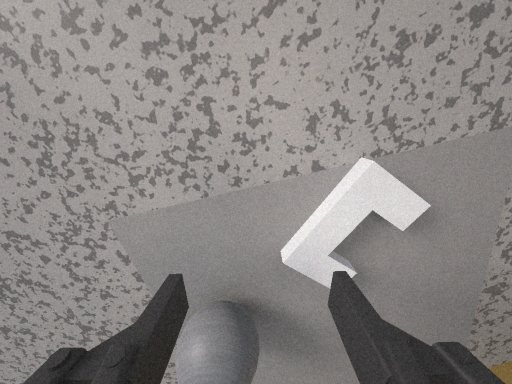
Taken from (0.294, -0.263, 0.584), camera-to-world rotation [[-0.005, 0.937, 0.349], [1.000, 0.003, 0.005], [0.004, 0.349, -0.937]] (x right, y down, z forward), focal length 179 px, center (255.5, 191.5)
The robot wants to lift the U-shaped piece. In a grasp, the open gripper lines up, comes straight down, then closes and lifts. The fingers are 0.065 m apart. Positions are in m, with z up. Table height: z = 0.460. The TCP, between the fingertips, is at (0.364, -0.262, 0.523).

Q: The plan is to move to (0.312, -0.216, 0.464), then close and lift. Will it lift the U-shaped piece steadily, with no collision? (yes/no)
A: no
